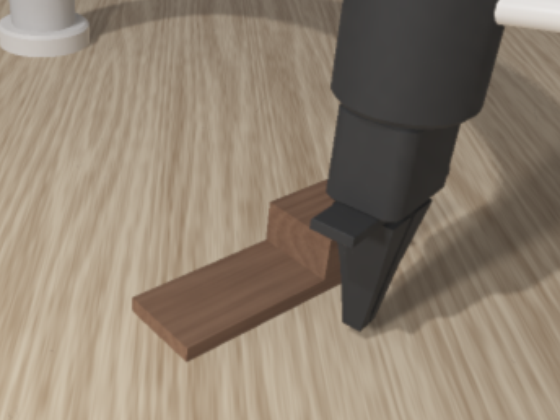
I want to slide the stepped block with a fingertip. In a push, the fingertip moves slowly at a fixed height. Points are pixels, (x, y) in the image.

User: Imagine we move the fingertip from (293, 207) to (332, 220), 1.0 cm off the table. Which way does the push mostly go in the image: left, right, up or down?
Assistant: right

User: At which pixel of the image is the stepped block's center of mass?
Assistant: (299, 250)

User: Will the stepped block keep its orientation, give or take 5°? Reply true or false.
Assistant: false
